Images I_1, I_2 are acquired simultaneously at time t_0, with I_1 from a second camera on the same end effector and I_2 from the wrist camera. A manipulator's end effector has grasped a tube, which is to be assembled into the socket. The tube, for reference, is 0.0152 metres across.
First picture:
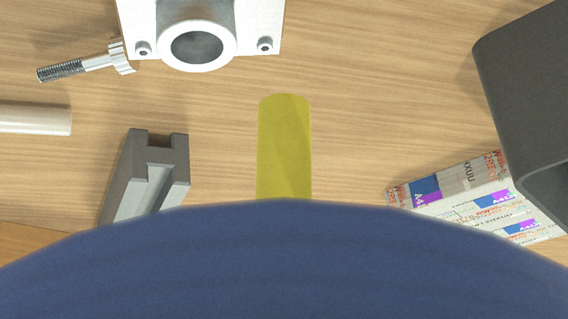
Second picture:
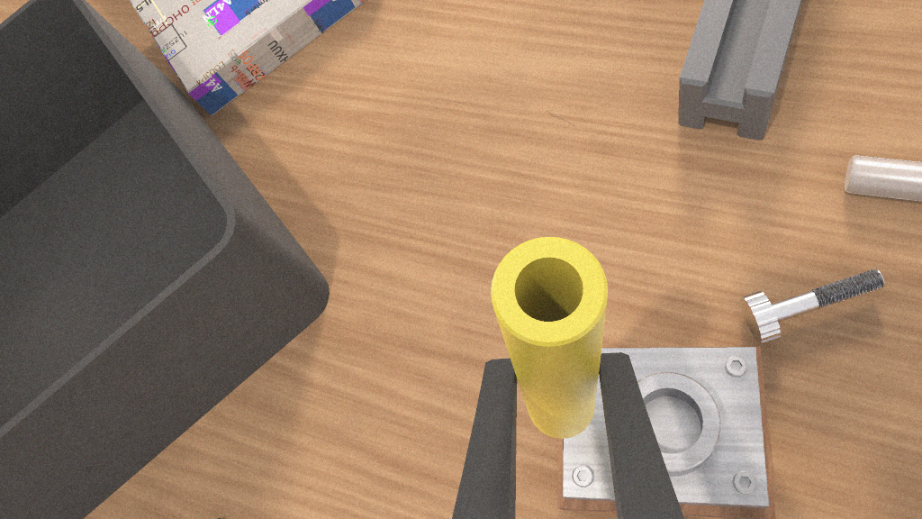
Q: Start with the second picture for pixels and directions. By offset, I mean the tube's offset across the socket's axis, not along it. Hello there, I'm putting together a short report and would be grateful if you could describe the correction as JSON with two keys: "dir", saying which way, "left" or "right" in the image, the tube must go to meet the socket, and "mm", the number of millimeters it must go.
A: {"dir": "right", "mm": 23.8}
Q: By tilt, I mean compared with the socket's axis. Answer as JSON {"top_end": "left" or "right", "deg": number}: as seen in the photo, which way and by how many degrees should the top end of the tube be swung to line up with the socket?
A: {"top_end": "left", "deg": 6}
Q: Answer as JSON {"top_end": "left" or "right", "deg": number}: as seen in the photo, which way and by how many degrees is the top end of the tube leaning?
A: {"top_end": "right", "deg": 6}
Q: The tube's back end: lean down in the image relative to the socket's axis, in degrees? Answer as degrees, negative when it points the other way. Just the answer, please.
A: -1
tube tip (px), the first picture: (284, 107)
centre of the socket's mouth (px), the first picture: (197, 48)
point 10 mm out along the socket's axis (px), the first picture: (198, 74)
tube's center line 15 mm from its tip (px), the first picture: (284, 153)
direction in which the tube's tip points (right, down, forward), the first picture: [0.00, -0.88, 0.47]
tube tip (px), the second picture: (560, 404)
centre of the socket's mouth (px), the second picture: (668, 420)
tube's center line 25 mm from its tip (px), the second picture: (558, 380)
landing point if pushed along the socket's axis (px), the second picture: (572, 420)
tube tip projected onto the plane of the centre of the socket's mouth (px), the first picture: (275, 44)
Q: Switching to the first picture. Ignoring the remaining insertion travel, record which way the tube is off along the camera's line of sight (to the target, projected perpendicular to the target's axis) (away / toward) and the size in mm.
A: Away, 1.1 mm
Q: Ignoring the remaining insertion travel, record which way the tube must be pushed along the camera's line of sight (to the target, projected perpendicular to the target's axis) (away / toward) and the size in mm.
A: Toward, 1.1 mm
